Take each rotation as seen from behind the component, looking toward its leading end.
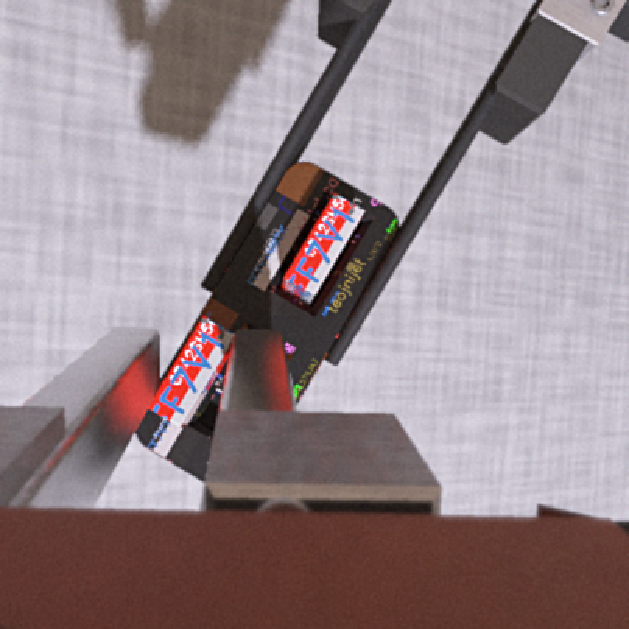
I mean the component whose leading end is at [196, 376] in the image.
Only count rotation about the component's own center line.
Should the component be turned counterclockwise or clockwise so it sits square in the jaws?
counterclockwise

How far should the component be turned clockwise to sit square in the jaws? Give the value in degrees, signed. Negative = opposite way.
-30
